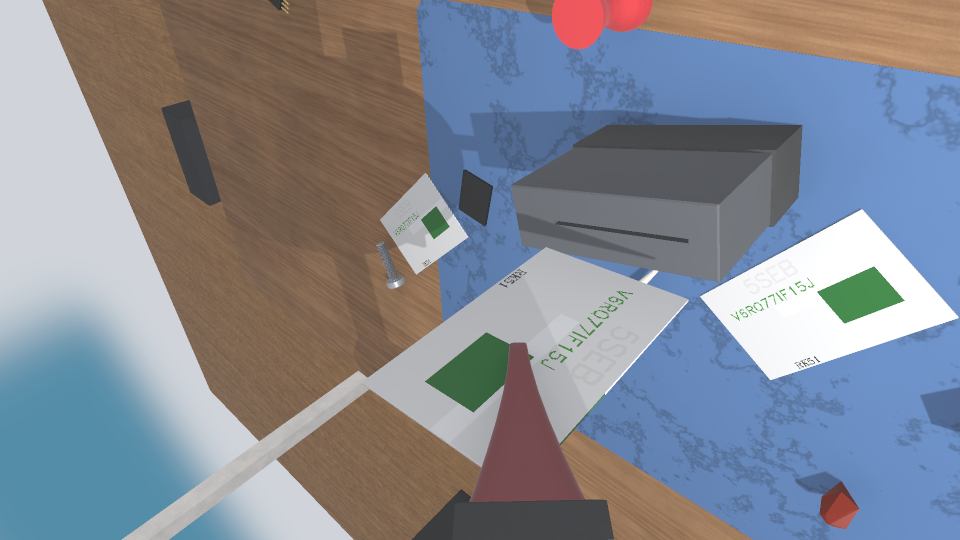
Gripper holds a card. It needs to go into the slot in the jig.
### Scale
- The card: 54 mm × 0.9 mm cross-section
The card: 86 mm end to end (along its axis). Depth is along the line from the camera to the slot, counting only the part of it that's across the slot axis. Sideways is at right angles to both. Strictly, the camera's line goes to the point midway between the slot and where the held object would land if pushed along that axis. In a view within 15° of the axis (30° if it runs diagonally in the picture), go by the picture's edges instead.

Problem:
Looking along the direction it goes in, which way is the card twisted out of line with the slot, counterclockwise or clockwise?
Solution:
It's twisted 10° clockwise out of line.
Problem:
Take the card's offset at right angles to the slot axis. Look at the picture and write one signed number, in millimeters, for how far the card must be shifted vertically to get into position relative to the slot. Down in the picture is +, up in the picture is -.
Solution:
-10.0 mm
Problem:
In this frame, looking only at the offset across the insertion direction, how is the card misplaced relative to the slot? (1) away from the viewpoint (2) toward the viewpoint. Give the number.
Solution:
2
